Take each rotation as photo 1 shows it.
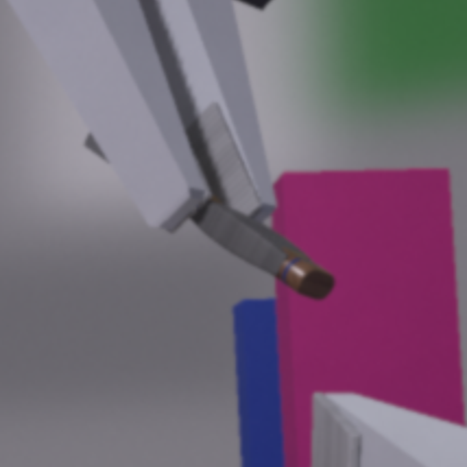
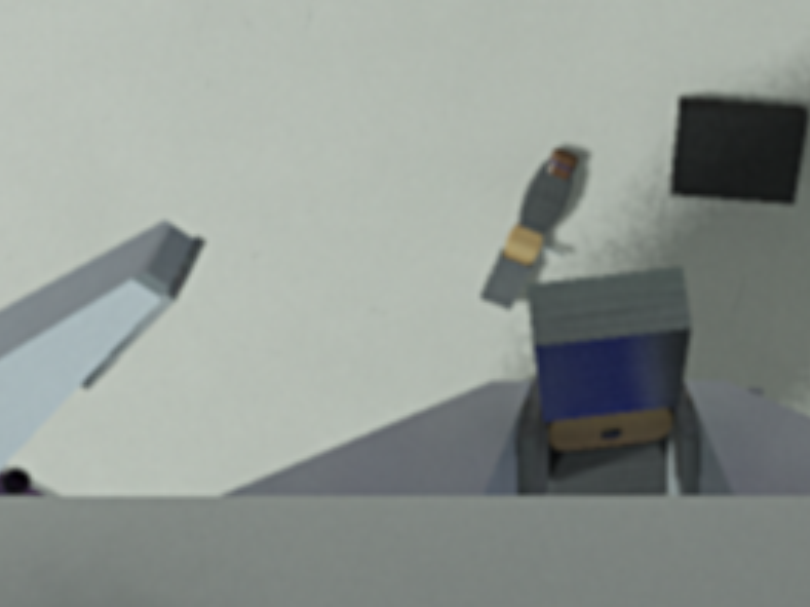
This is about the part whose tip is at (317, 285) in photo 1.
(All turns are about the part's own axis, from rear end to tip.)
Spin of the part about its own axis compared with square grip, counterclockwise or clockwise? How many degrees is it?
7° clockwise

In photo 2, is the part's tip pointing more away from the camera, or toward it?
Away

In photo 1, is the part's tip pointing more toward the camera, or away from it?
Toward
